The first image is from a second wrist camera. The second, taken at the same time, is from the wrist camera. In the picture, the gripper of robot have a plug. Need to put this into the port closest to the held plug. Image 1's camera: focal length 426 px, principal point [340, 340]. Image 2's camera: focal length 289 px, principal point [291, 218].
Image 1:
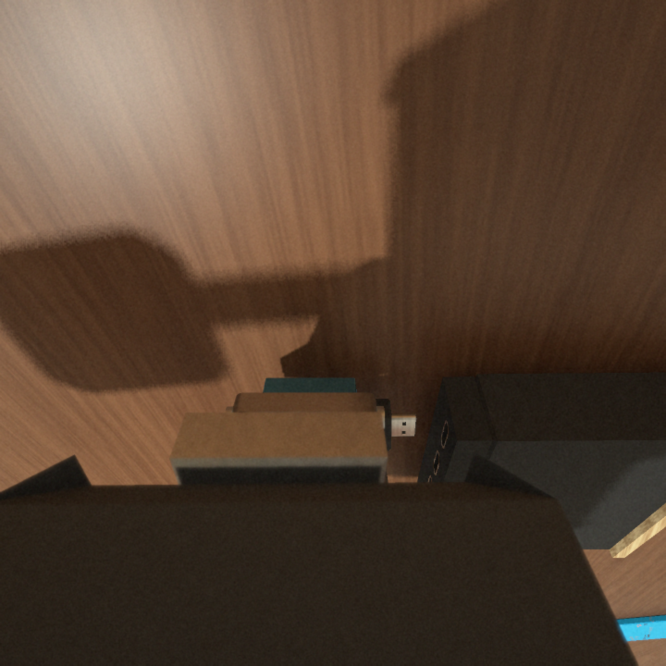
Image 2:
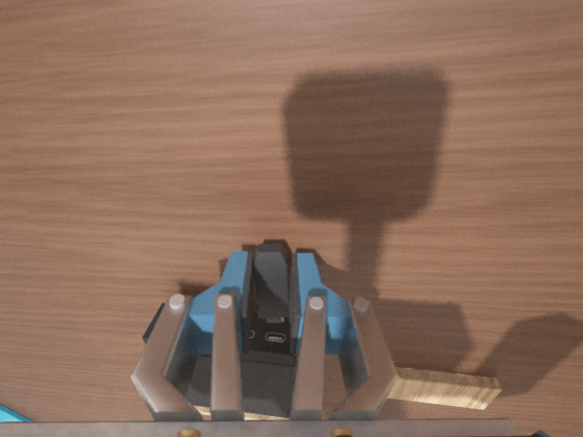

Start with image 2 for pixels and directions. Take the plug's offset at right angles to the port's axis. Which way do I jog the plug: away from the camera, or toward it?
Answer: toward
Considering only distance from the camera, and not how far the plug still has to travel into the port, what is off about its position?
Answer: It is too far from the camera
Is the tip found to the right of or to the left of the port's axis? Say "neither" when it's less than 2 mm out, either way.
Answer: neither
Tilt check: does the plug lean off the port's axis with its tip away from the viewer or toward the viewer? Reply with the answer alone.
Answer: Toward
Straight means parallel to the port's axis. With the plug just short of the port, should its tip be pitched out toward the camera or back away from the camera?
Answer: Back away from the camera
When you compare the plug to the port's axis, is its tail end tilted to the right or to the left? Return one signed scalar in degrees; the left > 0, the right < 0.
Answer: 2.5
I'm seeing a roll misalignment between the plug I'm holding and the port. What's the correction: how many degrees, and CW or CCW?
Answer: 7.8° CW
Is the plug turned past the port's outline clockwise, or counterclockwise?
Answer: counterclockwise
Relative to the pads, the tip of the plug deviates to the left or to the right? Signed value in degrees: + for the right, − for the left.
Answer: 4.7
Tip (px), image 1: [415, 424]
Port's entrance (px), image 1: [444, 434]
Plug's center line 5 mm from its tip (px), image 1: [397, 424]
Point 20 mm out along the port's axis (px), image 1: [372, 435]
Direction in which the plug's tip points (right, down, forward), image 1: [1.00, -0.02, -0.06]
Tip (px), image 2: [275, 320]
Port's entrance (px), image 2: [275, 337]
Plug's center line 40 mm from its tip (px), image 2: [270, 257]
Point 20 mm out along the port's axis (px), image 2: [275, 311]
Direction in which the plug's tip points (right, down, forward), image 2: [0.02, 0.83, 0.55]
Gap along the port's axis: 8 mm
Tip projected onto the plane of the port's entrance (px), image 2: [275, 330]
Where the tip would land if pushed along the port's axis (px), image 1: [442, 424]
